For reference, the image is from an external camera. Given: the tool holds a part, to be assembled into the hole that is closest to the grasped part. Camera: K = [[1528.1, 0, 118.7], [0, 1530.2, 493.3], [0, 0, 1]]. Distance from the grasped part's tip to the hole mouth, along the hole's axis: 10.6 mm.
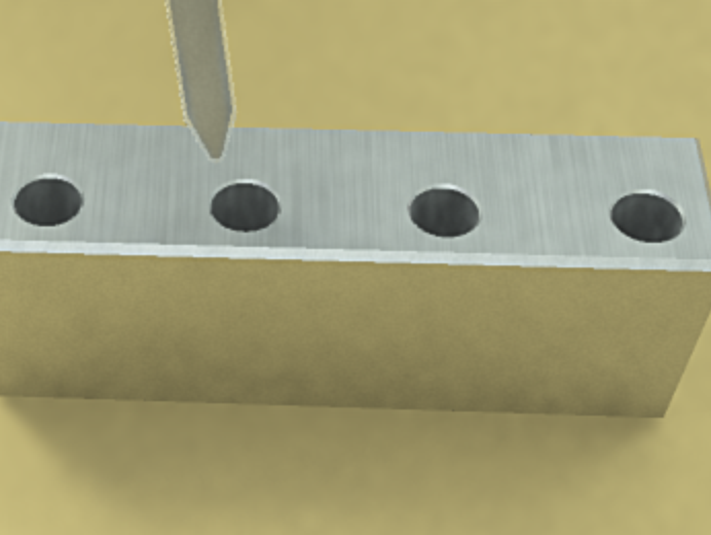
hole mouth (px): (245, 205)
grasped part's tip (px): (216, 160)
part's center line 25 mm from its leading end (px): (197, 30)
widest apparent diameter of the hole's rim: 68 px
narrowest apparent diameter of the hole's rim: 49 px
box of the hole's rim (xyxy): [210, 180, 279, 229]
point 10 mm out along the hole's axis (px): (247, 166)
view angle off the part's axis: 65.8 degrees
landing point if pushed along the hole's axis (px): (215, 201)
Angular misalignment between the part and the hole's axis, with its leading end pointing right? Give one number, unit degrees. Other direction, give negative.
10.1
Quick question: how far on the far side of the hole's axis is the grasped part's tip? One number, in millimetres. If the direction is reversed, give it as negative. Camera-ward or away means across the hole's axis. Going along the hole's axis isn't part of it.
1
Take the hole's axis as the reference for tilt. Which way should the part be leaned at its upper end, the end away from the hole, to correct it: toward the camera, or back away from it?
Toward the camera
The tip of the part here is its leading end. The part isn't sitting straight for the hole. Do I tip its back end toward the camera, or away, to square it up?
Toward
